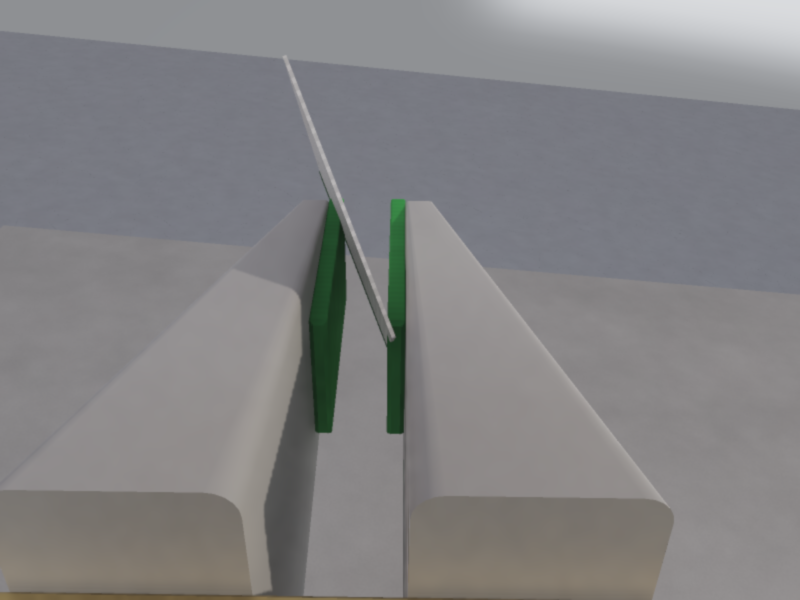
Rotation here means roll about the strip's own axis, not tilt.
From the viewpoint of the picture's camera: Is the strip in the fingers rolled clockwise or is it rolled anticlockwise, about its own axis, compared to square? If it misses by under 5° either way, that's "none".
anticlockwise
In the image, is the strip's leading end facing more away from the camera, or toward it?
away
